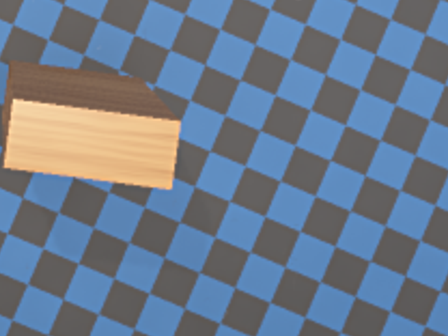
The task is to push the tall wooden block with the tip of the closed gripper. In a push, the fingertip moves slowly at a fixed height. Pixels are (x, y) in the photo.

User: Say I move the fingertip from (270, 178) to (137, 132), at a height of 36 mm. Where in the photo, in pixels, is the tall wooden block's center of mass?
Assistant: (80, 116)

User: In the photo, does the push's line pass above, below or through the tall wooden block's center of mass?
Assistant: Through it

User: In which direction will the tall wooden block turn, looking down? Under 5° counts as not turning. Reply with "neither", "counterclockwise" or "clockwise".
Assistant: neither
